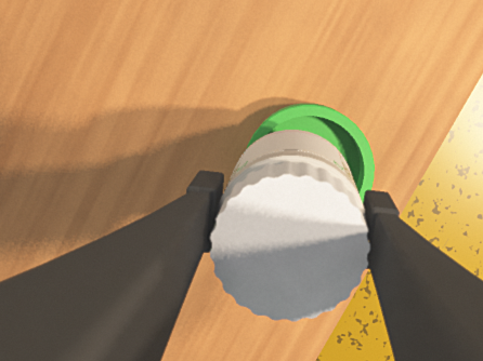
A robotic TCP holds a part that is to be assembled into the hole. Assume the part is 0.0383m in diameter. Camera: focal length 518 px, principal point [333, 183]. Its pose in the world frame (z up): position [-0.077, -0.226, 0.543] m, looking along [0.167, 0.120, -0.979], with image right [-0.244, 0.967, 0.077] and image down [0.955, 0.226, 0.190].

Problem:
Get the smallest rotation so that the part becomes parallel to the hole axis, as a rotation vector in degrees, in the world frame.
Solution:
[1, -5, 0]
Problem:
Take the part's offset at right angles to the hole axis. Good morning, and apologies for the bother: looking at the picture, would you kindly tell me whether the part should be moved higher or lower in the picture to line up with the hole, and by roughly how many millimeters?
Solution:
Higher, by 2 mm
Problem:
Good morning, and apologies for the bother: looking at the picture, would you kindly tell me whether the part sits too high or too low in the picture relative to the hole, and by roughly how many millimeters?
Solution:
Too low, by 2 mm
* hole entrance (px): [309, 171]
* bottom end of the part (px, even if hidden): [292, 187]
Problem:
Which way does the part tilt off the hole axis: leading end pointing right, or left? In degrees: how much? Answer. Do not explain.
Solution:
right, 1 deg
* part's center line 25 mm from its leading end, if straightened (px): [292, 204]
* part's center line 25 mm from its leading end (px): [291, 212]
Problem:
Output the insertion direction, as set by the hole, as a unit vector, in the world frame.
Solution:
[0.00, 0.00, -1.00]
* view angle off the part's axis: 17 deg
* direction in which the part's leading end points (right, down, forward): [-0.07, -0.28, 0.96]
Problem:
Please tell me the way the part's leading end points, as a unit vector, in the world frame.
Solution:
[-0.09, -0.01, -1.00]
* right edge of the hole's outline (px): [364, 170]
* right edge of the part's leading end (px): [345, 186]
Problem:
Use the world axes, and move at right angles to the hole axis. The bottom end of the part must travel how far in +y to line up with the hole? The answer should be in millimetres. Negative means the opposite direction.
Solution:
5
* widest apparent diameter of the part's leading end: 106 px
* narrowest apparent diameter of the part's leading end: 101 px
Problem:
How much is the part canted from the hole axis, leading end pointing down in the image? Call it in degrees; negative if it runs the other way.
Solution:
-5
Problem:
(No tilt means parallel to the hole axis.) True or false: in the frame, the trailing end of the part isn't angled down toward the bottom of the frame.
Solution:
False
